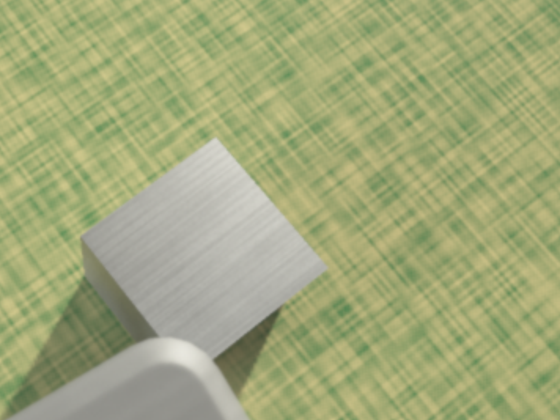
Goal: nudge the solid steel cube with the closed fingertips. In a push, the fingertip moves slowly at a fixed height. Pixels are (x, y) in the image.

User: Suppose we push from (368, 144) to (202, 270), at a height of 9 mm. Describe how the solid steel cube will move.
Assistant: It slides along with almost no turn.
